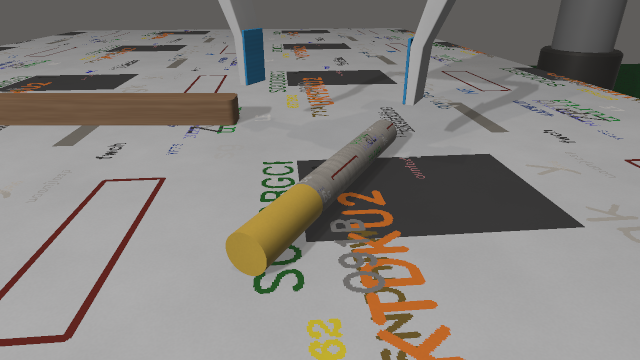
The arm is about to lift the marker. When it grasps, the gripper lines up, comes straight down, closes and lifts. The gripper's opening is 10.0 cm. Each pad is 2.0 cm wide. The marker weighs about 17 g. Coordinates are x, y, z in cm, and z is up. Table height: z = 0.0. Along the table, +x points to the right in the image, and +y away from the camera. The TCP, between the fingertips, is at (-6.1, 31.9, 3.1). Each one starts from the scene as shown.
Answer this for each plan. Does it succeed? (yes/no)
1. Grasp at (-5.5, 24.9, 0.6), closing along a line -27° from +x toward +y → yes
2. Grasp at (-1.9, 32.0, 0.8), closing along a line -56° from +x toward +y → no
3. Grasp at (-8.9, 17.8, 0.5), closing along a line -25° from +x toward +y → yes
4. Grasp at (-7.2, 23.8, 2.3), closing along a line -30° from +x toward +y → no
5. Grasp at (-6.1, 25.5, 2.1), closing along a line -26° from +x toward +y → no
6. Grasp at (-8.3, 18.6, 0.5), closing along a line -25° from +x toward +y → yes
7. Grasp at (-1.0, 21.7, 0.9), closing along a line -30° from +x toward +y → no
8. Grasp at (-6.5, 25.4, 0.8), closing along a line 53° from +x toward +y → no
